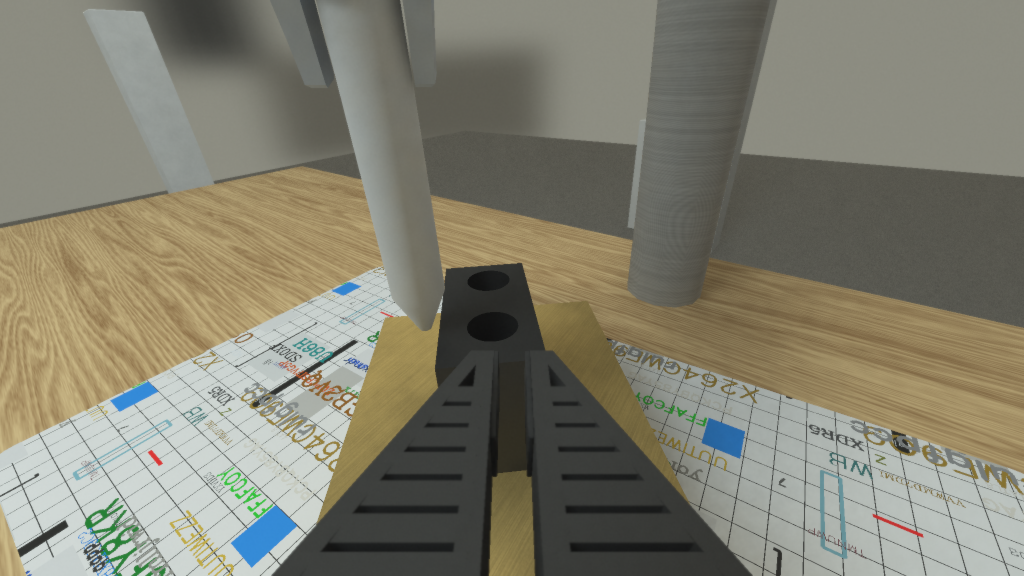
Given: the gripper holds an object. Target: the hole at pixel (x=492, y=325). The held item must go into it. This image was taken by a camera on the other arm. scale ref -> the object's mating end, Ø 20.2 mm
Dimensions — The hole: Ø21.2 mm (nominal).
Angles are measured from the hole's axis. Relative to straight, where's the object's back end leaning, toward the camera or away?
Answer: It's leaning toward the camera.
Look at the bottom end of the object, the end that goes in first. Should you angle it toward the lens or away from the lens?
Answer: toward
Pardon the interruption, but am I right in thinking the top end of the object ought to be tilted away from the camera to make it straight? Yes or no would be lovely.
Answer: Yes
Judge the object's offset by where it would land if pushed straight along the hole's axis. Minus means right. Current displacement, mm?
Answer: 27 mm
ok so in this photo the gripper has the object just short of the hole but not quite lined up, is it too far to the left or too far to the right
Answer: too far to the left
